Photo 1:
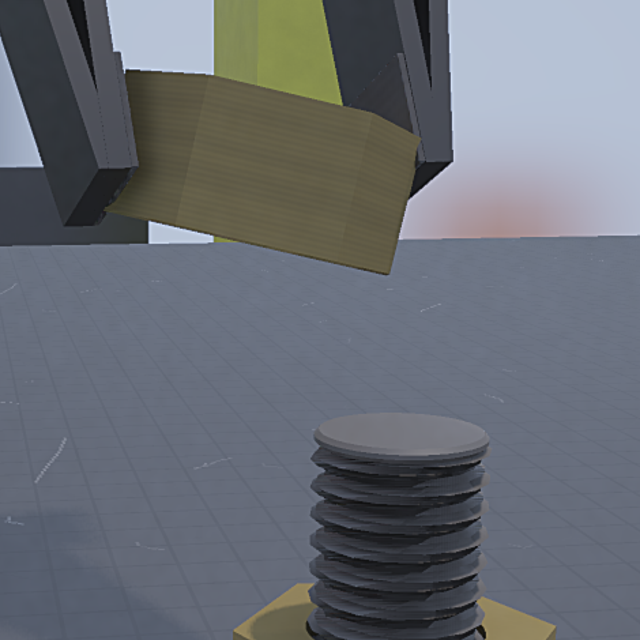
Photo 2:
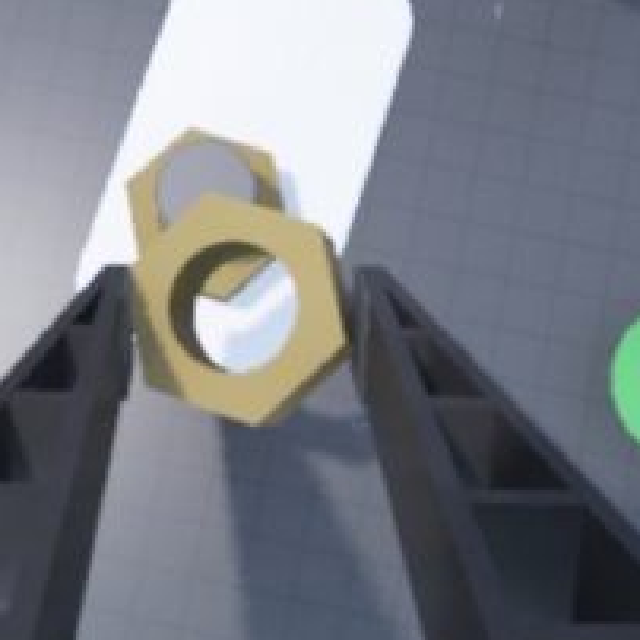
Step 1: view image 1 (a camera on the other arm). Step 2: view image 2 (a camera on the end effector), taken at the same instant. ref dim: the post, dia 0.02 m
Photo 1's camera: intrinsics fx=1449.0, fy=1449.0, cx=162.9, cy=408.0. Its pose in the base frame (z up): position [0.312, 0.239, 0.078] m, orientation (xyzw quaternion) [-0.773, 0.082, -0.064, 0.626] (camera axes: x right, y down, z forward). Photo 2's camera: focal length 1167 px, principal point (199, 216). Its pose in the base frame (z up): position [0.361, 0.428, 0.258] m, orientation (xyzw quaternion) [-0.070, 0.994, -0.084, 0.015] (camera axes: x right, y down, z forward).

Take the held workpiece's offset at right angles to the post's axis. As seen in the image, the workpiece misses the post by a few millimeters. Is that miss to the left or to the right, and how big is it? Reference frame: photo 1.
To the left, 19 mm
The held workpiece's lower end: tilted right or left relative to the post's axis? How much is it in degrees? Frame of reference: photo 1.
Left, 13 deg
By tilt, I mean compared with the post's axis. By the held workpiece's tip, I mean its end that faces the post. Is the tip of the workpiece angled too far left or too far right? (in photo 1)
Too far left
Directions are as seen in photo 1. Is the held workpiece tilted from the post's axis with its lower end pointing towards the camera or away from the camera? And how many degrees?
Towards, 6 deg
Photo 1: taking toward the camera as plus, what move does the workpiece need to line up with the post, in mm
+19 mm
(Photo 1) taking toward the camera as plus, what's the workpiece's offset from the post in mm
-19 mm
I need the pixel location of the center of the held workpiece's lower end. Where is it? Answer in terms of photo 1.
(242, 242)
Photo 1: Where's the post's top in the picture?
(401, 430)
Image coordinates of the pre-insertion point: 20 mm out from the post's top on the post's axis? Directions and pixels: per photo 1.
(406, 248)
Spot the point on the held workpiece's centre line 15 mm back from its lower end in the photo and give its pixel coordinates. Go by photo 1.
(271, 120)
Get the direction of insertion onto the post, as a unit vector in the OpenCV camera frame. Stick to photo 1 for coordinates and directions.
[0.00, 0.98, 0.21]
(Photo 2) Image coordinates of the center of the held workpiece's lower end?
(254, 315)
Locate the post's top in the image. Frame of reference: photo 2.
(205, 189)
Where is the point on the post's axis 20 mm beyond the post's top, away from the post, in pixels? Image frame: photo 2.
(204, 166)
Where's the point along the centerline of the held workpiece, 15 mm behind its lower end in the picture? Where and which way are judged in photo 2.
(233, 306)
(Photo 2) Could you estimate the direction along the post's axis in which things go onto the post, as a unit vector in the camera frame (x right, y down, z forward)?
[0.02, 0.17, 0.99]
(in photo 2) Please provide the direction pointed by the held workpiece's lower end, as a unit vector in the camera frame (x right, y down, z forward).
[0.26, 0.17, 0.95]
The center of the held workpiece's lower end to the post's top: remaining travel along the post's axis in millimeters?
19 mm
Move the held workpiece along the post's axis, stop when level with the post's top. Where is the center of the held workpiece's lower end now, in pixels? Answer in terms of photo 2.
(251, 323)
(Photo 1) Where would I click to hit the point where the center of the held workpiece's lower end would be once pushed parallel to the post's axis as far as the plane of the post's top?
(241, 393)
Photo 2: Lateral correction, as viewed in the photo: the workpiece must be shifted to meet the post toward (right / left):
Left
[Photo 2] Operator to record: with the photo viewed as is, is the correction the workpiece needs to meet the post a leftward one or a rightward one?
Leftward
